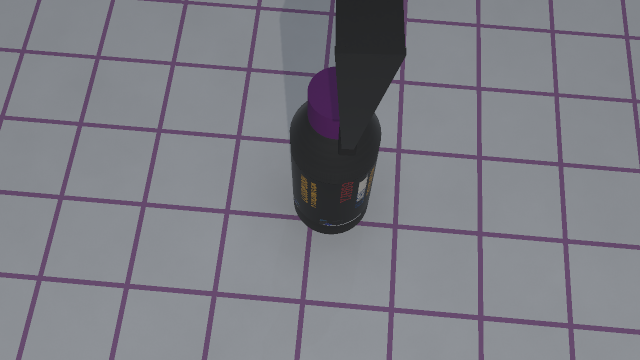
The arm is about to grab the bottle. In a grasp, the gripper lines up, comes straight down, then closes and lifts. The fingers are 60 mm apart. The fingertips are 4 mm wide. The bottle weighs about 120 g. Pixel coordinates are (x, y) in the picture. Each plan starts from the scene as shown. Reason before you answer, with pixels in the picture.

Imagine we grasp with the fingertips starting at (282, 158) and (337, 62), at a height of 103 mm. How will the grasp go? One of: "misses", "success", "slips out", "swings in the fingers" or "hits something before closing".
Way in: clear.
The fingers overlap it by 24 mm from their tips.
They meet a corner or a slope.
That's too steep for friction to hold.
Answer: slips out

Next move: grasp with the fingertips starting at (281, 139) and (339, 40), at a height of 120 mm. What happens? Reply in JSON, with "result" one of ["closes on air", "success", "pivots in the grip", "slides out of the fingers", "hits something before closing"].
Way in: clear.
The fingers overlap it by 6 mm from their tips.
They meet a corner or a slope.
That's too steep for friction to hold.
Answer: {"result": "slides out of the fingers"}
